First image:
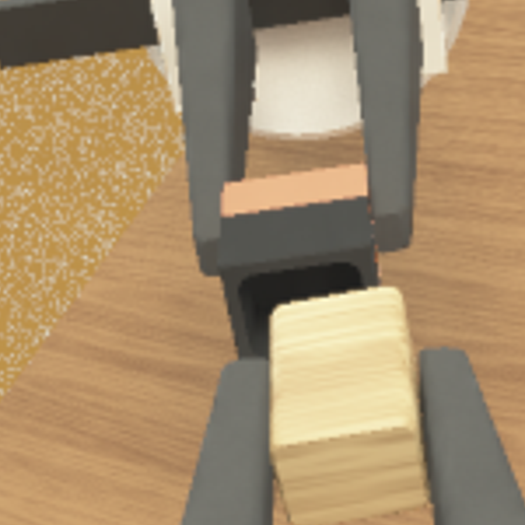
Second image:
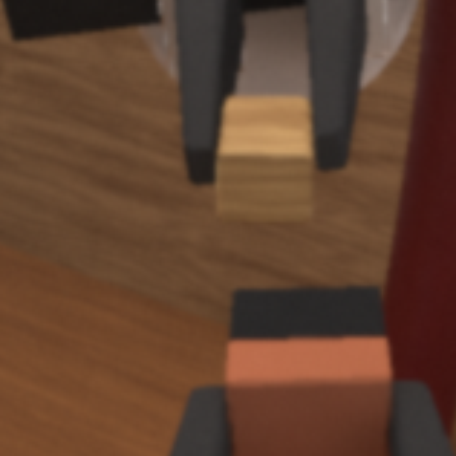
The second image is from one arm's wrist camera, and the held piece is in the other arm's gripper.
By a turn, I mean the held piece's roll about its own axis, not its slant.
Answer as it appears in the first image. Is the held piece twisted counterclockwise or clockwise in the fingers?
Counterclockwise
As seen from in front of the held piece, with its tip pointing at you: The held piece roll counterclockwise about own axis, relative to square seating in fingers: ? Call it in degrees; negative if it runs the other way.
-8
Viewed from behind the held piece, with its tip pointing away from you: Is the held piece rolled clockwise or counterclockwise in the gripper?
Counterclockwise
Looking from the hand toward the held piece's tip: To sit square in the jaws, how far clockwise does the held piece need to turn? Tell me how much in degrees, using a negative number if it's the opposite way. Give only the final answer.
8
